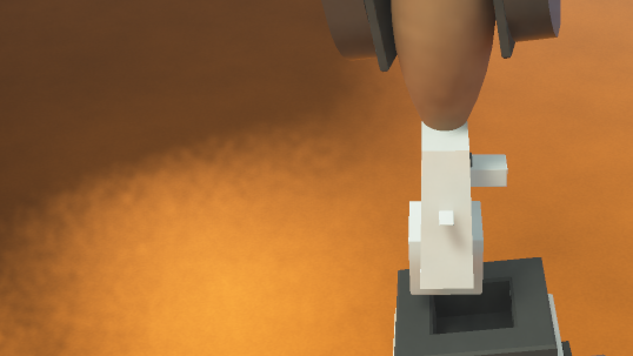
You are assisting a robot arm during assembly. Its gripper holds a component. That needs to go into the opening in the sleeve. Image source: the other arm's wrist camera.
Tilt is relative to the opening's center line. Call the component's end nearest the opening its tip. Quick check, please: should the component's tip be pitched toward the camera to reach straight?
Yes
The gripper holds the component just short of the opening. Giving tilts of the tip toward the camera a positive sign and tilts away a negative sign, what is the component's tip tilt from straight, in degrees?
-2°
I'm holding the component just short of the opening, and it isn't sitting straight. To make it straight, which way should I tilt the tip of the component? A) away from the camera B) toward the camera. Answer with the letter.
B
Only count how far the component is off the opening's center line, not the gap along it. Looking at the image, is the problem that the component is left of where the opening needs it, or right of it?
It's left of it.
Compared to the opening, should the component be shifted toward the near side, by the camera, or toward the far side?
Toward the near side, 3.0 mm.
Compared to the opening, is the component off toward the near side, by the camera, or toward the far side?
Toward the far side, 3.0 mm.
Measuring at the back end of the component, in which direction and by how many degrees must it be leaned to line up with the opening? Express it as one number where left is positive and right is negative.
+5°
